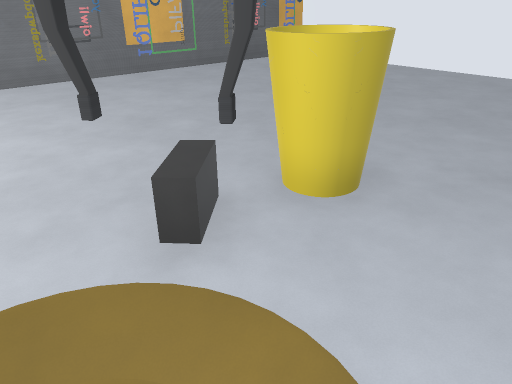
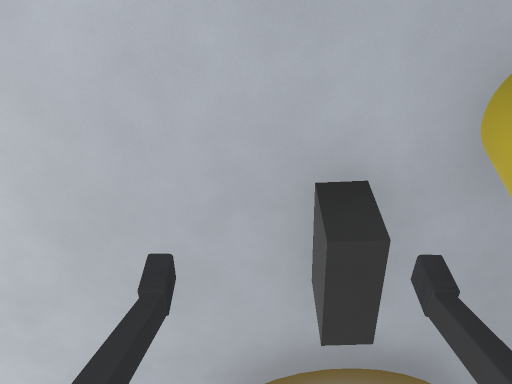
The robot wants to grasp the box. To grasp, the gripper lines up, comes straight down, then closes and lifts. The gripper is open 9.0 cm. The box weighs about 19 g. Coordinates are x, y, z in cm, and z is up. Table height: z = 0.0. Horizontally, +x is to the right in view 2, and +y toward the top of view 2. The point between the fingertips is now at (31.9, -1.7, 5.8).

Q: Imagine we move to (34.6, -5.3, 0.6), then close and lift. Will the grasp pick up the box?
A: Yes.

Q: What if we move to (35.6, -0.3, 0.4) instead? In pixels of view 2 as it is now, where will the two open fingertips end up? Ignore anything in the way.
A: (269, 159) and (465, 160)

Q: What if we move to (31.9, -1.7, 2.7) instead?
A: (185, 216) and (392, 217)

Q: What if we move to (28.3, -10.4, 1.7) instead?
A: (139, 326) and (297, 326)

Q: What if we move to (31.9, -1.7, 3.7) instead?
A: (182, 230) and (398, 231)

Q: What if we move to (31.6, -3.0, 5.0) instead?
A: (174, 275) and (394, 276)
